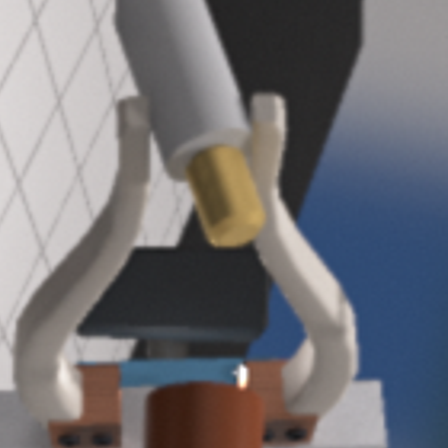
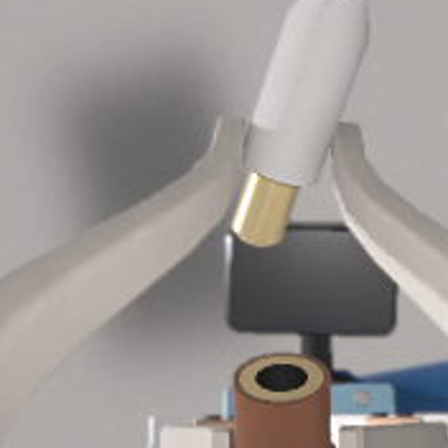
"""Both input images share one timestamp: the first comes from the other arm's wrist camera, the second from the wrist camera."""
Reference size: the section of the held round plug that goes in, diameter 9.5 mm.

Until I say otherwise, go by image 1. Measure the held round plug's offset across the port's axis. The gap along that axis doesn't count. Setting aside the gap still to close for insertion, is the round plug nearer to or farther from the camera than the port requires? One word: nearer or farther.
nearer

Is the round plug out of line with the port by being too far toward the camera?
Yes

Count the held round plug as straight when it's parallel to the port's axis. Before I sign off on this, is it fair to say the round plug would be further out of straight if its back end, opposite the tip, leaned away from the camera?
No

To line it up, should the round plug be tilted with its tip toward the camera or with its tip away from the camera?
Tilt it 3° with its tip toward the camera.

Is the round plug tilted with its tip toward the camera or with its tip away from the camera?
It's tilted 3° with its tip away from the camera.

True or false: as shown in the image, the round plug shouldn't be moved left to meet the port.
False

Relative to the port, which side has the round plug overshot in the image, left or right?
Right

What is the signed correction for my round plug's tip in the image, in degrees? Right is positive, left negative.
-20°

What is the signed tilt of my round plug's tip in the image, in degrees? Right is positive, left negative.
20°

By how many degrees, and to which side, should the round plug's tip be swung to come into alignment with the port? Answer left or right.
20 degrees, left
